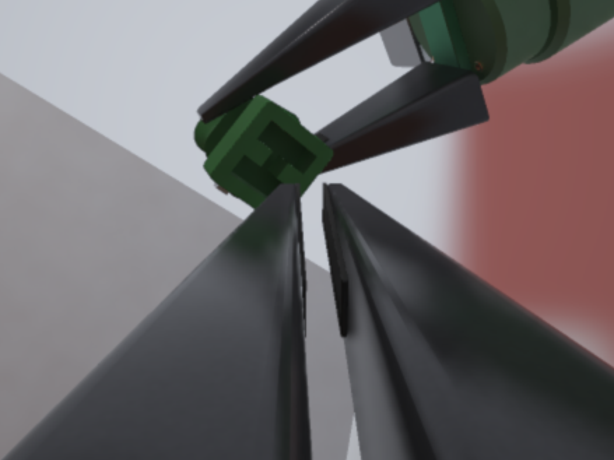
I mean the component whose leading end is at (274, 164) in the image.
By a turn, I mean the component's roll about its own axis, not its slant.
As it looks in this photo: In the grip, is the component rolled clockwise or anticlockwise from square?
anticlockwise
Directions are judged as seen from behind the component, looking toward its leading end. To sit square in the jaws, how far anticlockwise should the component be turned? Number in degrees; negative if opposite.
+24.0
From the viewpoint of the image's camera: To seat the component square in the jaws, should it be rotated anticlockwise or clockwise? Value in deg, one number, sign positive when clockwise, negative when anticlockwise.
+24.0
